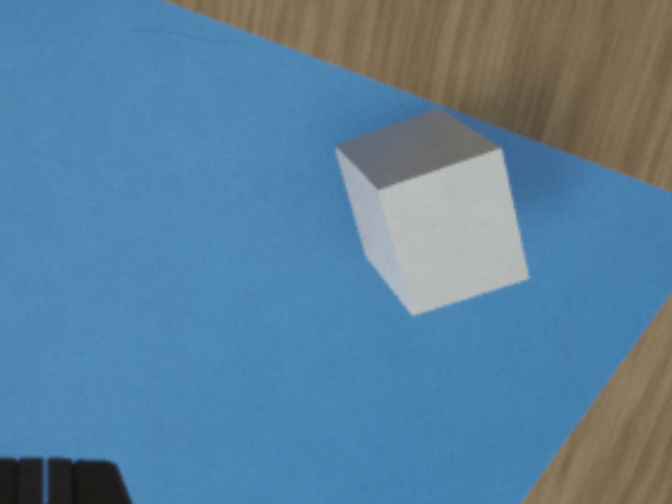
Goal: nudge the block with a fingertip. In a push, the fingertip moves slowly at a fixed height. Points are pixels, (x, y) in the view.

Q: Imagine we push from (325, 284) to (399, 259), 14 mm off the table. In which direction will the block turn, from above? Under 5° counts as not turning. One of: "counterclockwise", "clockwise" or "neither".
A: counterclockwise
